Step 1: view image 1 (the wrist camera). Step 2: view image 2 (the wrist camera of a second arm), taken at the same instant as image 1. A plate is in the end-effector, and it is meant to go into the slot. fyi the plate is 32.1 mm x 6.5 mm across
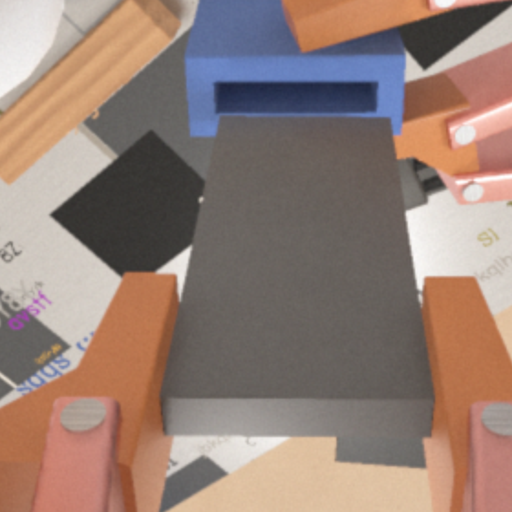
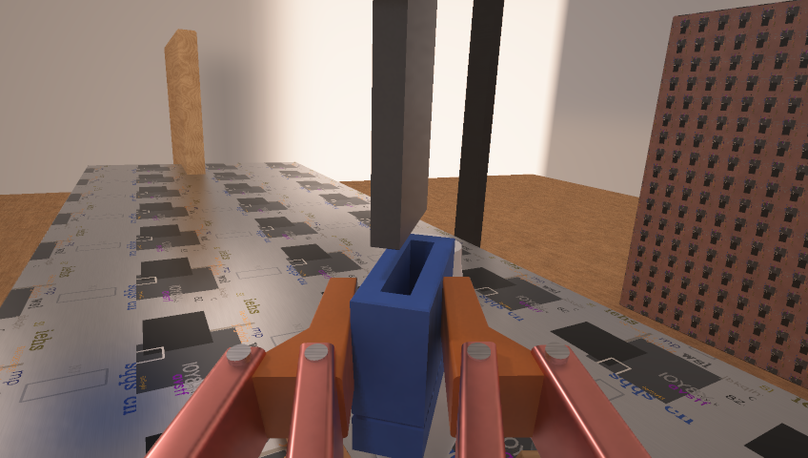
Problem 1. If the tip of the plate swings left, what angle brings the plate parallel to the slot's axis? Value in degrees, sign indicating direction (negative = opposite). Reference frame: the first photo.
2
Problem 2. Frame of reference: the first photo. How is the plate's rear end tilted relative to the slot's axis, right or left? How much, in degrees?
2° left
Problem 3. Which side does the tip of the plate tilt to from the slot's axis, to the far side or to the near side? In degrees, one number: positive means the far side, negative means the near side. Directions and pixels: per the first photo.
0
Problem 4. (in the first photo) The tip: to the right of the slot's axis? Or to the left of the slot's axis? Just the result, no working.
right
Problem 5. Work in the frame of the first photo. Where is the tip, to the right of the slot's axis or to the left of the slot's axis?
right
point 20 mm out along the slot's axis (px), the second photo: (413, 187)
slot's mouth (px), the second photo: (410, 264)
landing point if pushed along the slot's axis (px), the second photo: (400, 265)
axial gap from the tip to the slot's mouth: 10.6 mm
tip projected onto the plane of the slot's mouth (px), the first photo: (304, 107)
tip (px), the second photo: (402, 226)
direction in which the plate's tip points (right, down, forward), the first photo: [0.00, -0.50, 0.86]
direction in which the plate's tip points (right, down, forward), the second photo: [-0.03, 0.95, 0.32]
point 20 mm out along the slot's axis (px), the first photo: (297, 144)
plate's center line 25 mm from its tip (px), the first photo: (303, 199)
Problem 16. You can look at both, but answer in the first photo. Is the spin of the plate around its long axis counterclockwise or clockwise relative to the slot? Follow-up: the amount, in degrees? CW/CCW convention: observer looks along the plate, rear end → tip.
0°
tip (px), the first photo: (305, 131)
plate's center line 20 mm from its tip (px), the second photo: (404, 143)
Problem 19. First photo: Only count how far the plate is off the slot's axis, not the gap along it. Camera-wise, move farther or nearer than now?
Nearer
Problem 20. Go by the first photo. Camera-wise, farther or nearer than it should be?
Farther
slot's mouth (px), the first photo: (296, 97)
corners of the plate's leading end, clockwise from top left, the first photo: (220, 114), (390, 116), (388, 146), (221, 145)
